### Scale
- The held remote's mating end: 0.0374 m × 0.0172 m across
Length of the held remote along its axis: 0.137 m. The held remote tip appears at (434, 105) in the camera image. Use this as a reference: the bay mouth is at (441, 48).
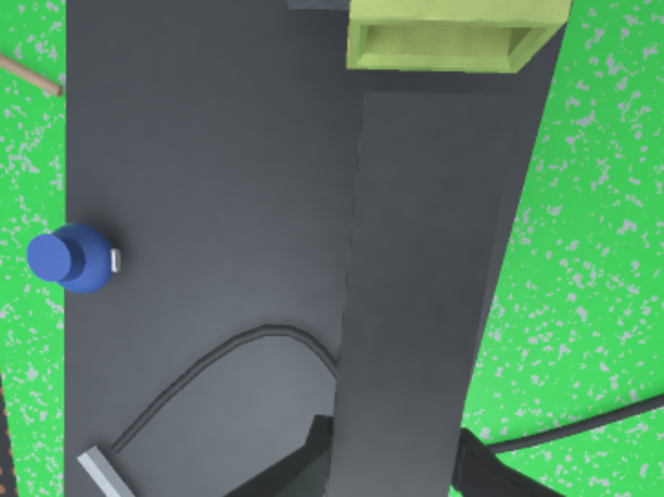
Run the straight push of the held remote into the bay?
Yes. It's lined up and straight, so guide it straight in.

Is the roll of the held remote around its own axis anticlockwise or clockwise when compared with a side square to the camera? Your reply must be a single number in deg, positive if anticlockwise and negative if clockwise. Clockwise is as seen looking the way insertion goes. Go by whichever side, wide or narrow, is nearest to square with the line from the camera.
-10
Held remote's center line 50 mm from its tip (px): (408, 295)
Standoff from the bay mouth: 12.9 mm
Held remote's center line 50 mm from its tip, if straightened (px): (408, 295)
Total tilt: 0°
